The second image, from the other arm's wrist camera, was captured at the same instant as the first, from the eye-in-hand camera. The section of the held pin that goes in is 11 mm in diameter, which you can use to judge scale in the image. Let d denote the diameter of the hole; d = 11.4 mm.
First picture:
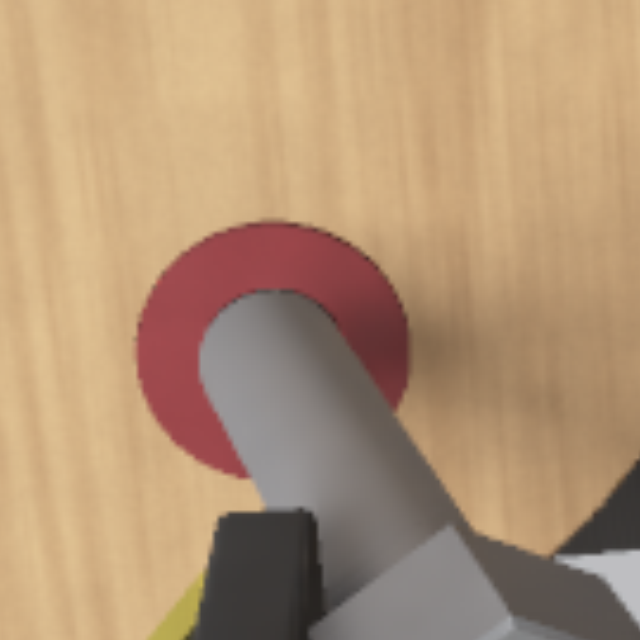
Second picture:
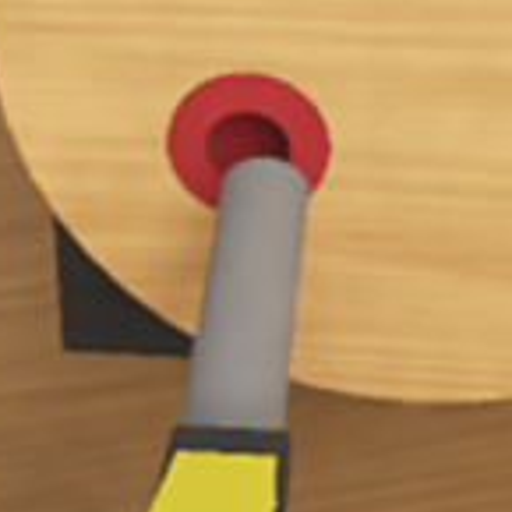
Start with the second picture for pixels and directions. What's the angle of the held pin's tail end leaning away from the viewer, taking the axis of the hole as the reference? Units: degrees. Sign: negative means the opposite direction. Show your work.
Tip at [265, 191]
30 mm back along its center line: [237, 387]
If it were straight, that would be at [237, 350]
The difference has a component of 39.9 px away from the viewer
At about 7.36 px/mm, that's 39.9 / 7.36 = 5.4 mm
Its tail end leans asin(5.4 / 30) = 10° that way, so its tip points toward the viewer
Final answer: 10
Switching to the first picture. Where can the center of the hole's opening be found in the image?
[274, 356]
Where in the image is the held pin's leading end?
[270, 359]
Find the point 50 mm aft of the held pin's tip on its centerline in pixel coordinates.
[432, 630]
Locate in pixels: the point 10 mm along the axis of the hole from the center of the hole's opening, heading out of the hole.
[276, 401]
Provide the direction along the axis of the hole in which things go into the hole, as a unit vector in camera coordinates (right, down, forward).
[-0.14, -0.39, 0.91]
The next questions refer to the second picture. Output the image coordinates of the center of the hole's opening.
[247, 148]
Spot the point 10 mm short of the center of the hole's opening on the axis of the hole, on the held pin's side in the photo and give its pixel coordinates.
[238, 192]
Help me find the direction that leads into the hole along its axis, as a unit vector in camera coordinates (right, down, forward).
[0.05, -0.39, 0.92]
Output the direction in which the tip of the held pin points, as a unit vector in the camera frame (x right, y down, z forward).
[0.06, -0.55, 0.83]
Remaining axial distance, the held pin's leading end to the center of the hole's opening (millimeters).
9.6 mm
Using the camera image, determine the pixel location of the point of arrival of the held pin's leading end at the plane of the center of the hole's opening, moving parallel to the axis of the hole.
[273, 149]
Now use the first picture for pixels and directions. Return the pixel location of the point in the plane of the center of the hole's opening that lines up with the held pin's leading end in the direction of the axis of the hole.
[269, 316]
